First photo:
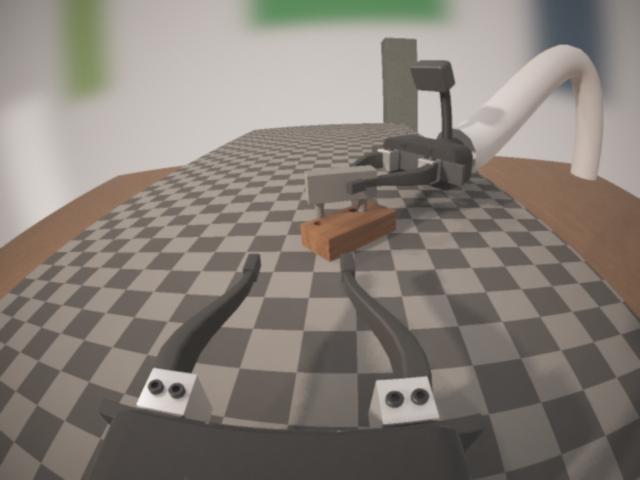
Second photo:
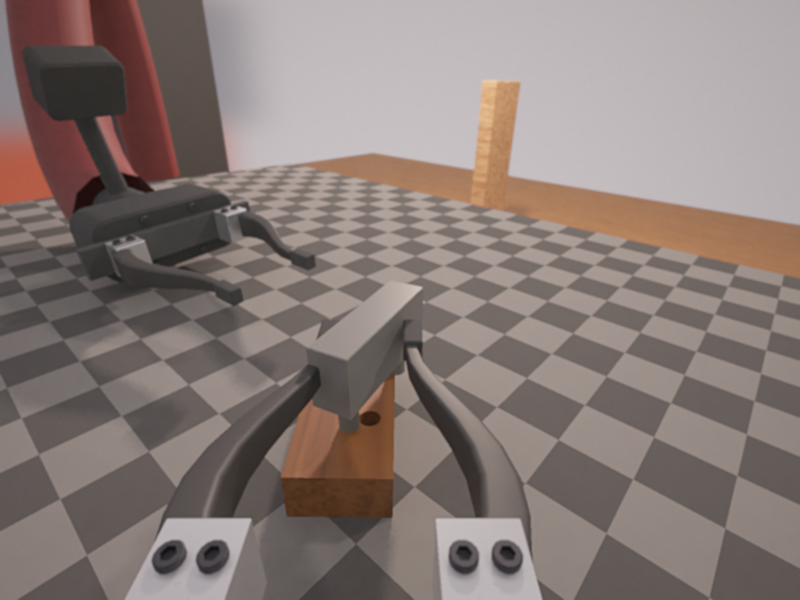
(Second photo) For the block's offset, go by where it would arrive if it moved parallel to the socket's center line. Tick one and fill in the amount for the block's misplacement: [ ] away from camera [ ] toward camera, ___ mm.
Toward camera, 7.0 mm

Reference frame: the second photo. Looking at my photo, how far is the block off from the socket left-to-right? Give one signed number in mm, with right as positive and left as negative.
+0.9 mm

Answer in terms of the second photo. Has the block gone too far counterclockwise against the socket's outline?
No

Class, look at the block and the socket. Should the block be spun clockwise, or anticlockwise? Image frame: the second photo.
anticlockwise

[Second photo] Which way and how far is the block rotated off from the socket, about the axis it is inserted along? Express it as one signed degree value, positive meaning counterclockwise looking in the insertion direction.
-26.9°

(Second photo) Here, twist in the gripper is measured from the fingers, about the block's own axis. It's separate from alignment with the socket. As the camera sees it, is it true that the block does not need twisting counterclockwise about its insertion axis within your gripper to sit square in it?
No

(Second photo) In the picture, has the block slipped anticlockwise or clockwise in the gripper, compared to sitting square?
clockwise
